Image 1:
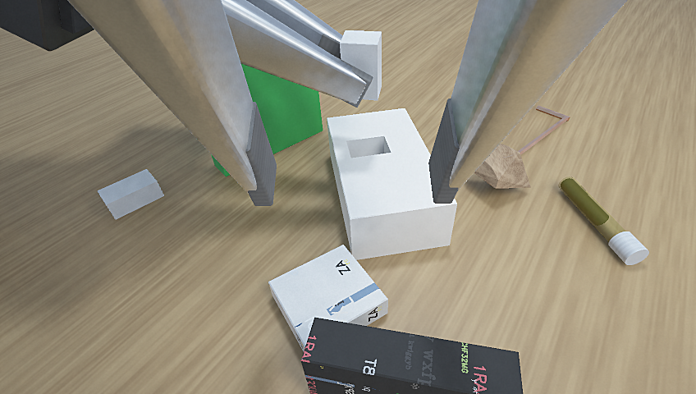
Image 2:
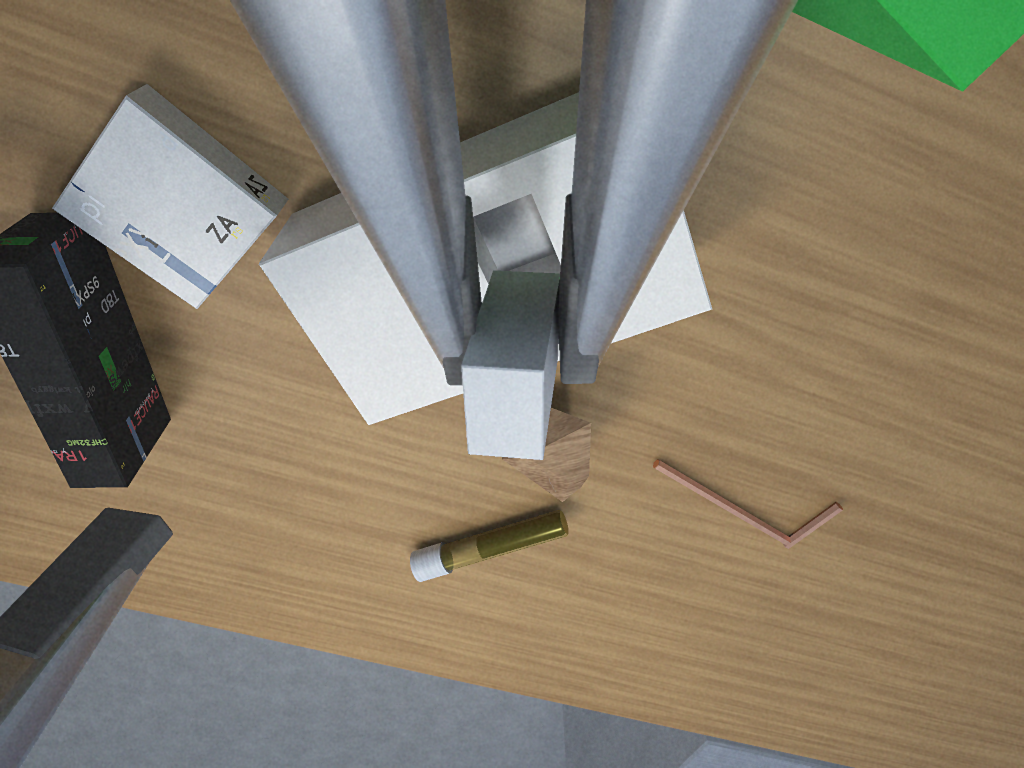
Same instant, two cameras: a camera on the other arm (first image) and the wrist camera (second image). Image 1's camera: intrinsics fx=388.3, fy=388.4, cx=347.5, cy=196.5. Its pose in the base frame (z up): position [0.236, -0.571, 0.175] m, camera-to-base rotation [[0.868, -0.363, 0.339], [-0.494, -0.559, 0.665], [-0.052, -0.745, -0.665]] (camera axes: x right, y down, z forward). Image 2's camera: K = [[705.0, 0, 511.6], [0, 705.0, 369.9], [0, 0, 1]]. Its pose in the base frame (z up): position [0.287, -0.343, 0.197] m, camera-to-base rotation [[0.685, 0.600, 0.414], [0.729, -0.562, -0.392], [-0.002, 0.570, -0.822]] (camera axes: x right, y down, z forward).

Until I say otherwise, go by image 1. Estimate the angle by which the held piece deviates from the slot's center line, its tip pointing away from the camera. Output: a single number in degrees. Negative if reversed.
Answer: 8

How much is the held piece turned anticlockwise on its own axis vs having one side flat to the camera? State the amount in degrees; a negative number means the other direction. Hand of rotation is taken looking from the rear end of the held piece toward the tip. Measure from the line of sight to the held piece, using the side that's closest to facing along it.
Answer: -12

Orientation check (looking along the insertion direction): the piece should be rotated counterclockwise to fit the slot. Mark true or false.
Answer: True

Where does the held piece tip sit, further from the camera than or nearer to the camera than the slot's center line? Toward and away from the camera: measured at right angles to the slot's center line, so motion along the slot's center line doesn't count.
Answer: Further
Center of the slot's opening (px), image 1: (368, 146)
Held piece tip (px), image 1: (363, 92)
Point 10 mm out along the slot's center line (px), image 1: (367, 133)
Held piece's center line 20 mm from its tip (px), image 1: (361, 61)
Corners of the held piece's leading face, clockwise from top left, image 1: (349, 85), (381, 87), (377, 100), (344, 98)
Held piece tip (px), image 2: (527, 313)
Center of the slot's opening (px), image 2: (514, 252)
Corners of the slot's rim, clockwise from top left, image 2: (458, 222), (531, 193), (567, 280), (498, 305)
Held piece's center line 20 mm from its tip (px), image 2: (514, 368)
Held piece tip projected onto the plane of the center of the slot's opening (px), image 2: (524, 241)
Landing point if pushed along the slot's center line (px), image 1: (364, 143)

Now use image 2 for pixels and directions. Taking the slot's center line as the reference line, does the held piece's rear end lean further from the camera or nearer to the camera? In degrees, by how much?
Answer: 1° further

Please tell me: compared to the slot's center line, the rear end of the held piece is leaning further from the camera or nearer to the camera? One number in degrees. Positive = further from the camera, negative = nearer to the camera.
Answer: 1
